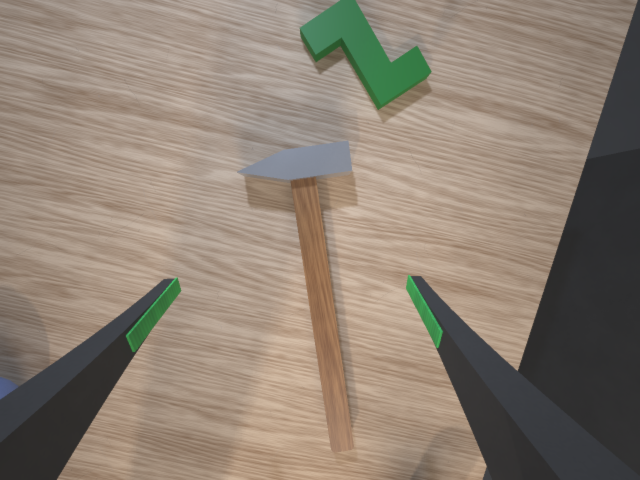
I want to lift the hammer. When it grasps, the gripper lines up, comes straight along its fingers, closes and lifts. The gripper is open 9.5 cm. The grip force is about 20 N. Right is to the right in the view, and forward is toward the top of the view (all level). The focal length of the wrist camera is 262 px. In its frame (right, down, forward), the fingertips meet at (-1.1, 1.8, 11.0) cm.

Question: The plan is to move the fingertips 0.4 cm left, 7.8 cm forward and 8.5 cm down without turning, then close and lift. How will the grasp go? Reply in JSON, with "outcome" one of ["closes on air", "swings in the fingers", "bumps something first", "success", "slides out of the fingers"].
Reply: {"outcome": "closes on air"}

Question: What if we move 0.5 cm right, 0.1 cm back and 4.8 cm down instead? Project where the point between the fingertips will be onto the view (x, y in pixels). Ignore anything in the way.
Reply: (309, 263)

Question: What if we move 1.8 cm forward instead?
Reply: (293, 240)

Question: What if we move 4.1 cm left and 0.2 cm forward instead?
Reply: (194, 277)

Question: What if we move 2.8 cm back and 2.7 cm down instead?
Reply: (298, 321)

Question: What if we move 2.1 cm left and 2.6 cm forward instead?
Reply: (242, 220)

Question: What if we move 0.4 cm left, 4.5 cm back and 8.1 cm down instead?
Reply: (298, 313)

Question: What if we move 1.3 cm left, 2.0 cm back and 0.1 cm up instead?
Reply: (263, 330)

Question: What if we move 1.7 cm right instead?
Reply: (334, 282)
